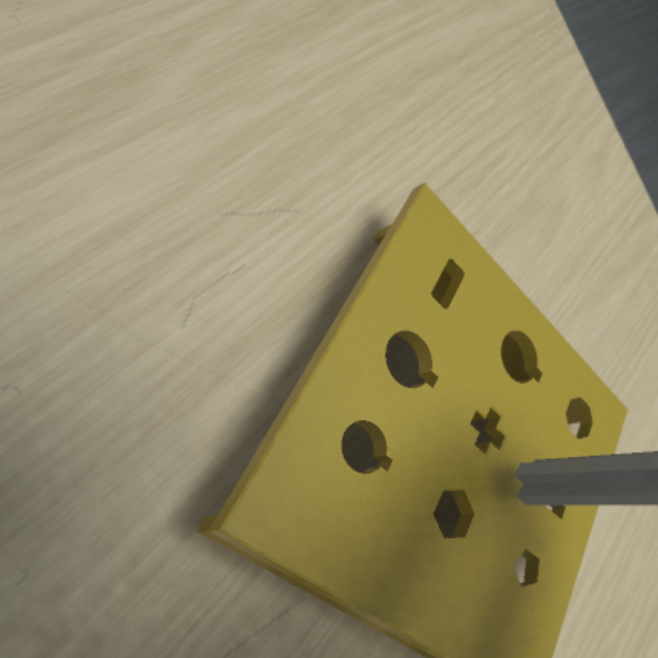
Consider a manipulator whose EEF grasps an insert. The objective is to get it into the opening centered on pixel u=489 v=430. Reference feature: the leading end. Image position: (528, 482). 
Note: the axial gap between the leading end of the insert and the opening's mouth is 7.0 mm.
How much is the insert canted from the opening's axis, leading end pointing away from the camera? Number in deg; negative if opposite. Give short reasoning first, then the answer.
If it were straight, the insert would be seen about 47° from end-on
It's seen about 45° from end-on
Its rear end leans 47 - 45 = 2° towards the camera, so its leading end points away from the camera
Answer: 2

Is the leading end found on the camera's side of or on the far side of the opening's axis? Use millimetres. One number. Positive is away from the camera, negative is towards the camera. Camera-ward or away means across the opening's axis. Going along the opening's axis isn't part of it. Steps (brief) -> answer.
Leading end at (528, 482), opening at (489, 430)
Gap along the axis ≈ 7.0 mm
Pushed straight in, it lands at (504, 484)
Its miss has a component of 8.8 px away from the camera
Scale that way ≈ 3.34 px/mm
Offset = 8.8 / 3.34 = 2.6 mm
Answer: 2.6

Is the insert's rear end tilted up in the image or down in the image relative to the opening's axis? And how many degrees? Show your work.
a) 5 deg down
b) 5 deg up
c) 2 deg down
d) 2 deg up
Leading end at (528, 482)
20 mm back along its center line: (605, 479)
If it were straight, that would be at (607, 476)
The difference has a component of 3.1 px down in the image
At about 5.4 px/mm, that's 3.1 / 5.4 = 0.6 mm
Its rear end leans asin(0.6 / 20) = 2° that way, so its leading end points up in the image
Answer: c
